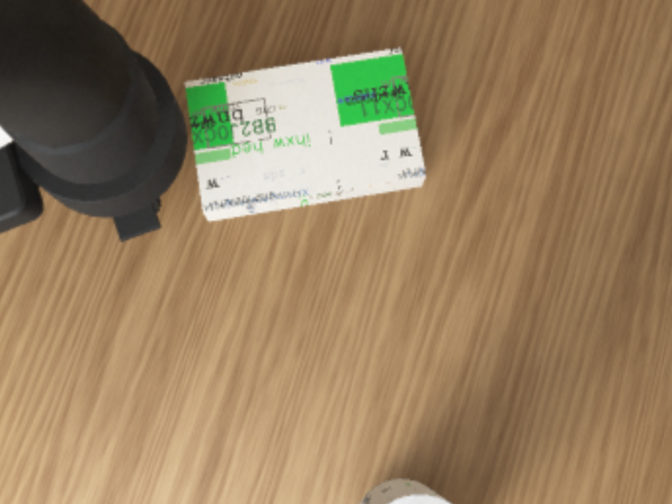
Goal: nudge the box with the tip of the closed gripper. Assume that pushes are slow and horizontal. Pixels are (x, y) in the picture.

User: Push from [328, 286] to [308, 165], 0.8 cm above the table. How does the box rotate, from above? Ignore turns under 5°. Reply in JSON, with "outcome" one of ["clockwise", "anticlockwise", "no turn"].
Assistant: {"outcome": "no turn"}
